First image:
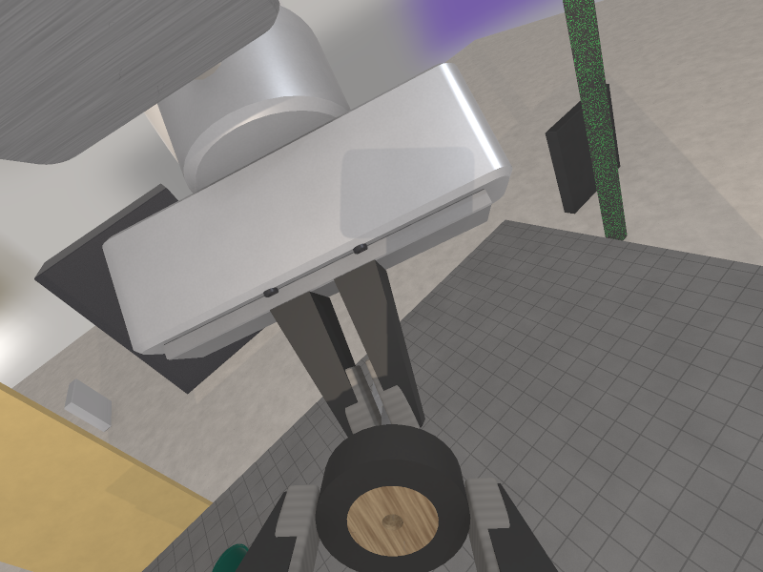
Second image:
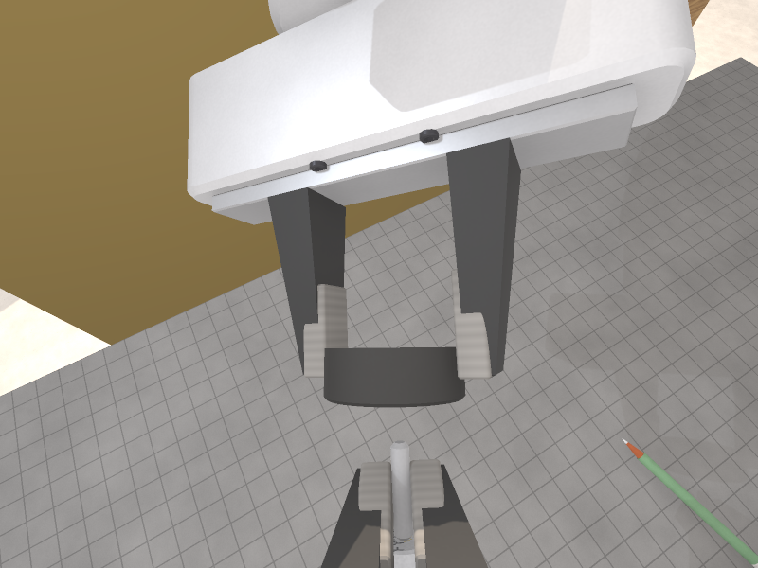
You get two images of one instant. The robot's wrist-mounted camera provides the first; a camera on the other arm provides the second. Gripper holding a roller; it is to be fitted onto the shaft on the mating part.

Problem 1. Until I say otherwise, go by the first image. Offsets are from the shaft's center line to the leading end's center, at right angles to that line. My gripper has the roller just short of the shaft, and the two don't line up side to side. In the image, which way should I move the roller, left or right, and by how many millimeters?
Left, 1 mm
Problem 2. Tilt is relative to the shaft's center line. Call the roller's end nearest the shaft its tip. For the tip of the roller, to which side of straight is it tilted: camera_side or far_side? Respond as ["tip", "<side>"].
["tip", "camera_side"]
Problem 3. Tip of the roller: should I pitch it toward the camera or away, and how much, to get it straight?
Away, 2°
